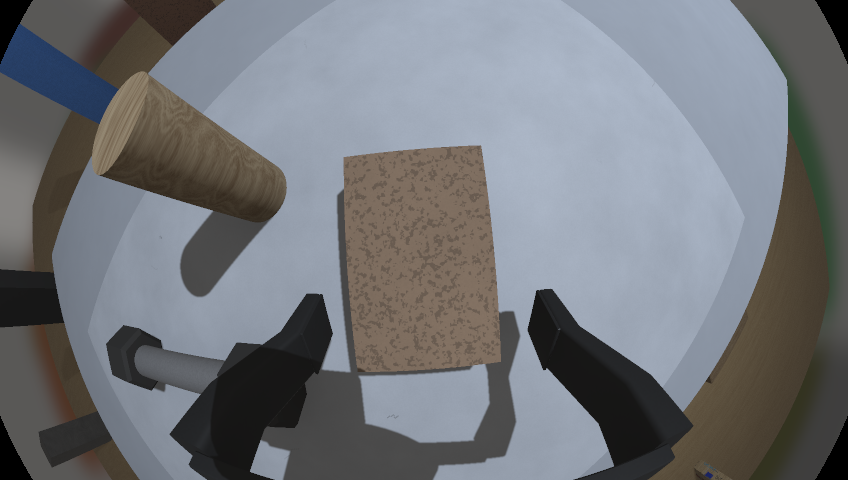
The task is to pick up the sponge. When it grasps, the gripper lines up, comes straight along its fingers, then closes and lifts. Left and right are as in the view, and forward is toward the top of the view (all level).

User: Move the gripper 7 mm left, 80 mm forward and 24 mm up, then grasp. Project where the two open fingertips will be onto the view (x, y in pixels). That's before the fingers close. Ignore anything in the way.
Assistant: [303, 129] and [525, 121]

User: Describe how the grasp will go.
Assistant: The fingers miss it, and close on air.
